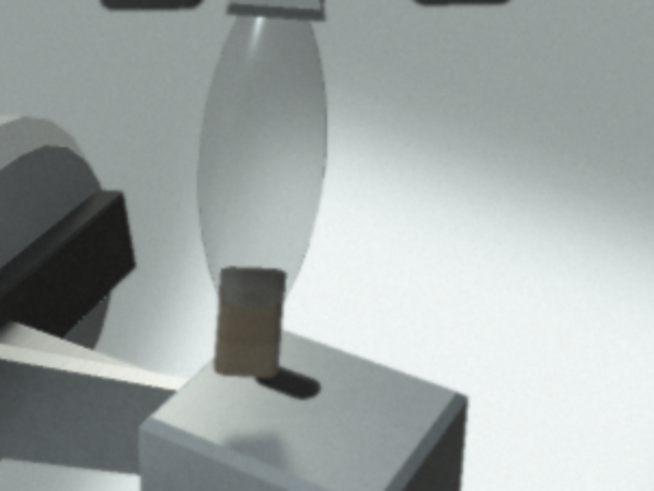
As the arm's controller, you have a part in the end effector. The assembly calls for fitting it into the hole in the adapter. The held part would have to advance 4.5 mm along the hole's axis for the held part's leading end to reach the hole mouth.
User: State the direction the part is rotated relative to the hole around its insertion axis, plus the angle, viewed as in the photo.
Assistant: counterclockwise, 33°
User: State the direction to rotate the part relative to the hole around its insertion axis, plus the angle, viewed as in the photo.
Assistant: clockwise, 33°
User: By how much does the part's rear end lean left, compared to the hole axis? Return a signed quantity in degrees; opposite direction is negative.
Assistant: -4
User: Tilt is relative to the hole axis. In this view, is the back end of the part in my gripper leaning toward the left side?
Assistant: No
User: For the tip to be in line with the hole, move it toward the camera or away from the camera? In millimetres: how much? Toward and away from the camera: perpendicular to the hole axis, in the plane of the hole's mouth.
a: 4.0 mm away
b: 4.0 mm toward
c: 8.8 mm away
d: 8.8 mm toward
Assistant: a
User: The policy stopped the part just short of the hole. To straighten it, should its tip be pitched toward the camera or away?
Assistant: Its tip should be pitched away from the camera.
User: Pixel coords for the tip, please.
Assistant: [245, 371]
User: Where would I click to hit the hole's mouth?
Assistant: [287, 382]
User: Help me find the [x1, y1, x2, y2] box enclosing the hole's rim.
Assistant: [257, 366, 318, 397]
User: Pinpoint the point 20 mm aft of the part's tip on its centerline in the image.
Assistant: [260, 188]
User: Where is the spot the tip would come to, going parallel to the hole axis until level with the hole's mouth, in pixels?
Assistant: [245, 406]
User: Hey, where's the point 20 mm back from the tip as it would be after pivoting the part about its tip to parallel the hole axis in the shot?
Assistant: [246, 204]
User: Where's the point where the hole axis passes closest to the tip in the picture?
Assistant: [288, 347]
